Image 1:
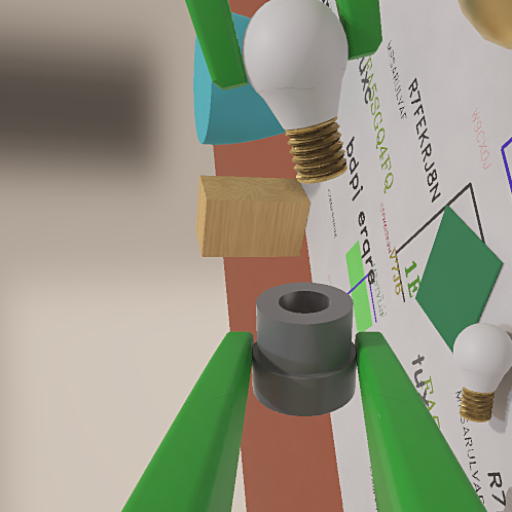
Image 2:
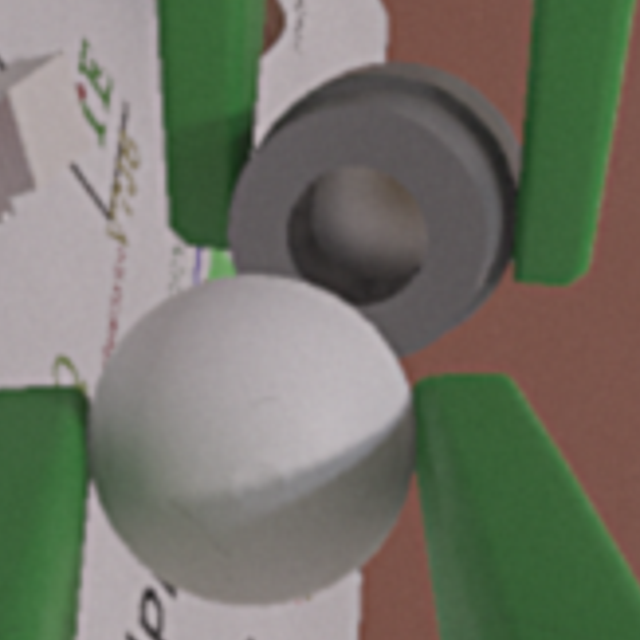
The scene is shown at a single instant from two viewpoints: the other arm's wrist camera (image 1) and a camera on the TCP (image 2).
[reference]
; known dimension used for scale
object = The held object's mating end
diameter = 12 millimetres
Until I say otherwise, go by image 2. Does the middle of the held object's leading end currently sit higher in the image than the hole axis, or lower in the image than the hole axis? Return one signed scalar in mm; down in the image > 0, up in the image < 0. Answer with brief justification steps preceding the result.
Leading end at (239, 354), hole at (356, 236)
Gap along the axis ≈ 29.2 mm
Pushed straight in, it lands at (310, 279)
Its miss has a component of 44.6 px down in the image
Scale that way ≈ 11.09 px/mm
Offset = 44.6 / 11.09 = 4.0 mm
So: 4.0
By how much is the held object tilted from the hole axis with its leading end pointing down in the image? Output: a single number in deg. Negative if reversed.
1
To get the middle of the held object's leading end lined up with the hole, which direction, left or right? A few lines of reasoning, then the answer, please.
Leading end at (239, 354), hole at (356, 236)
Gap along the axis ≈ 29.2 mm
Pushed straight in, it lands at (310, 279)
Its miss has a component of 45.7 px left
Scale that way ≈ 11.16 px/mm
Offset = 45.7 / 11.16 = 4.1 mm
So: Right
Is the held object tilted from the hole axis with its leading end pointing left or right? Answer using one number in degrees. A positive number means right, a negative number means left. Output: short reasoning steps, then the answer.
Leading end at (239, 354)
30 mm back along its center line: (254, 458)
If it were straight, that would be at (139, 462)
The difference has a component of 112.0 px right
At about 15.39 px/mm, that's 112.0 / 15.39 = 7.3 mm
Its back end leans asin(7.3 / 30) = 14° that way, so its leading end points left
So: -14
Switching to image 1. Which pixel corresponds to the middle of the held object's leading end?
(322, 174)
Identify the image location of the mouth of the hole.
(304, 301)
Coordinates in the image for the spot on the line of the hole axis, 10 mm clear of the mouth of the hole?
(304, 262)
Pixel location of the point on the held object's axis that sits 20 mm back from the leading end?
(301, 81)
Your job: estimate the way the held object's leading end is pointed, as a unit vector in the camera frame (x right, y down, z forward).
[0.24, 0.86, 0.45]
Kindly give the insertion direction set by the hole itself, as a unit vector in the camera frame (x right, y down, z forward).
[-0.01, 0.90, 0.44]
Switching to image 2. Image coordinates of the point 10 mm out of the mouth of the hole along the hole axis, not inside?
(336, 258)
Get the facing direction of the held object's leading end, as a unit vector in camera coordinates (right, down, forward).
[-0.01, -0.16, 0.99]
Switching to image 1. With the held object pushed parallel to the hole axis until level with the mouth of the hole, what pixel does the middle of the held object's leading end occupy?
(320, 294)
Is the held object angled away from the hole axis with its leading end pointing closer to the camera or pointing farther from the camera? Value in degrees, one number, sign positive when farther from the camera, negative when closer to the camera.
2
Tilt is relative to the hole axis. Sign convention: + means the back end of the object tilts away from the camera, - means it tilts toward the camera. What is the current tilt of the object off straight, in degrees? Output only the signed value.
-2
